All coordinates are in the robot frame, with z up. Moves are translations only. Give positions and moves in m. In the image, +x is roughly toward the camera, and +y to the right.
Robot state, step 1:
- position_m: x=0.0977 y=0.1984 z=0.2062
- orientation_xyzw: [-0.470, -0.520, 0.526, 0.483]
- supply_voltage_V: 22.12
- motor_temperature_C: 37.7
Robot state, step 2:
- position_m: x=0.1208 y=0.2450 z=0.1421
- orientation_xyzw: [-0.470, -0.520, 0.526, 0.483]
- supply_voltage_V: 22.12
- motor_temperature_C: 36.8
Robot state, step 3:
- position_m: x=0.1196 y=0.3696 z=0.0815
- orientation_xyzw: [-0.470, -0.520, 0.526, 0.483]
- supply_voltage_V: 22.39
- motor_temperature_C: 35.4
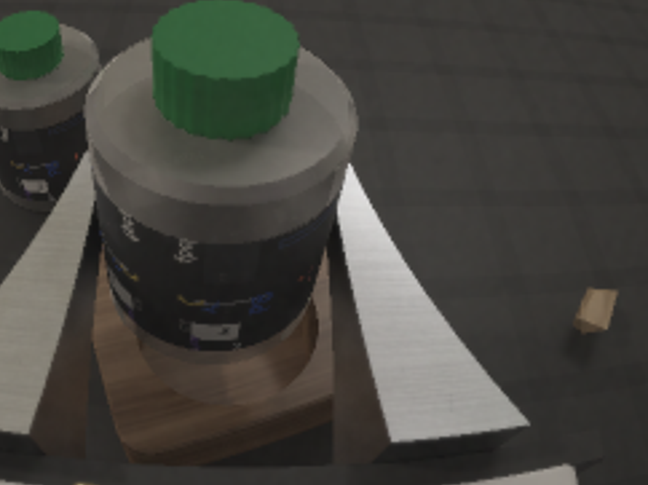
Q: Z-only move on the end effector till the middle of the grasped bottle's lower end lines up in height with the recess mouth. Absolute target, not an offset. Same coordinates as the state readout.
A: x=0.1196 y=0.3696 z=0.0523
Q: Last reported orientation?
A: [-0.470, -0.520, 0.526, 0.483]
